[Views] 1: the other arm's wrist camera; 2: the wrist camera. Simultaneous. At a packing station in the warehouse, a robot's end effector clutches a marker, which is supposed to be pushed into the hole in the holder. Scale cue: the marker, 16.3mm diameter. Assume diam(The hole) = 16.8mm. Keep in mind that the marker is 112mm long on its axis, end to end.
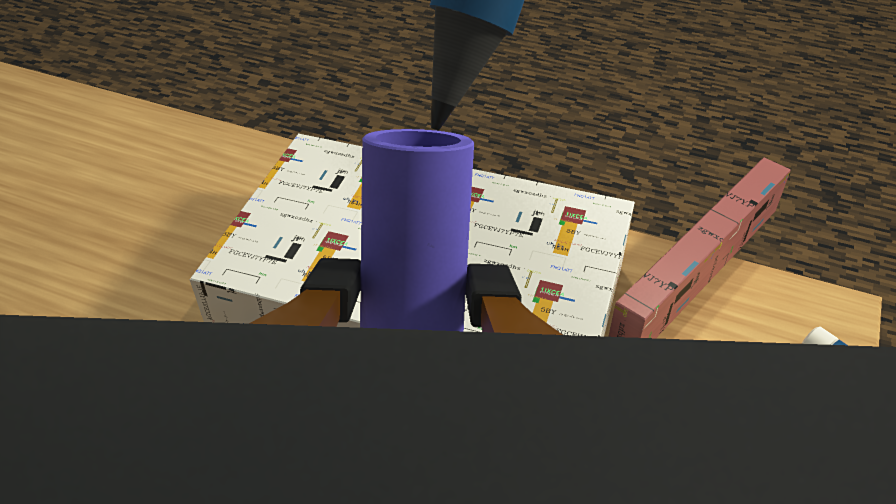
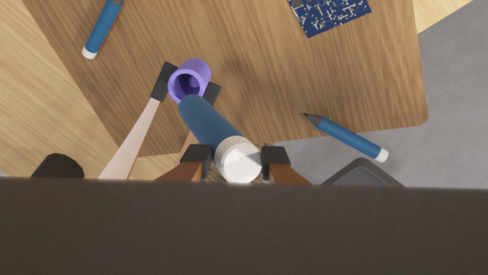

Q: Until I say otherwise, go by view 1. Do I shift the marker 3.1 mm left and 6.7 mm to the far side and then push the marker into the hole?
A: No. Swing the marker's tail end 16 deg left and 8 deg to the near side, pivoting on its leading end. Then make that move, and slide it straight in.
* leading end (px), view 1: (434, 129)
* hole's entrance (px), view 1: (418, 138)
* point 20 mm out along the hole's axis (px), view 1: (422, 34)
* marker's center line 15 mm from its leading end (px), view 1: (460, 52)
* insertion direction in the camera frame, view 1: [-0.05, 0.95, 0.31]
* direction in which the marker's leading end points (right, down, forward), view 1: [-0.32, 0.93, 0.16]
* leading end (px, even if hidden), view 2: (185, 100)
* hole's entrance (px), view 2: (185, 87)
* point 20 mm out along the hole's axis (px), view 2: (181, 94)
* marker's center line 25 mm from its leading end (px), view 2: (194, 110)
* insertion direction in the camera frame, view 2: [0.01, -0.30, 0.95]
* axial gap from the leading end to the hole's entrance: 3.1 mm
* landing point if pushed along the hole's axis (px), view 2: (186, 99)
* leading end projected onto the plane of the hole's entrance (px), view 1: (434, 145)
